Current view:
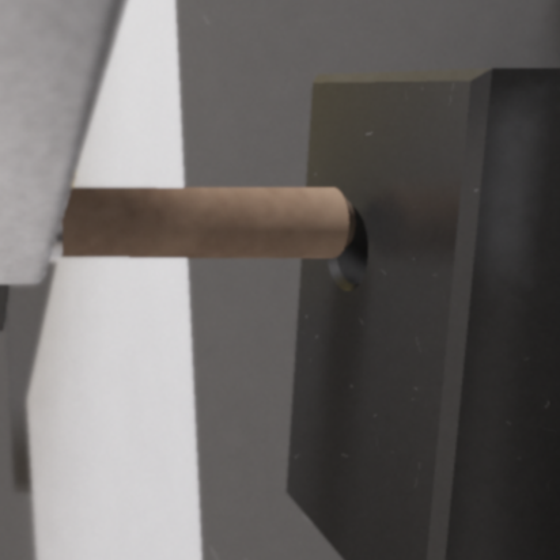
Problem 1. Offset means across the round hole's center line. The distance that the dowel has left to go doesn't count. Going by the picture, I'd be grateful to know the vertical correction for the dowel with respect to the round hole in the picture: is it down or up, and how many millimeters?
Down, 4.0 mm
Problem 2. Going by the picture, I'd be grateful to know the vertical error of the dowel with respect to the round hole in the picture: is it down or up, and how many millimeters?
Up, 4.0 mm
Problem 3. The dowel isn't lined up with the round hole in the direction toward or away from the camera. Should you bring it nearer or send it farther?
Farther
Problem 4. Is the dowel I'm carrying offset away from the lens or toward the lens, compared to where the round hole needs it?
It's offset toward the lens.
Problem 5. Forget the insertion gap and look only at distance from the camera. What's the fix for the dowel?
Move it away from the camera.
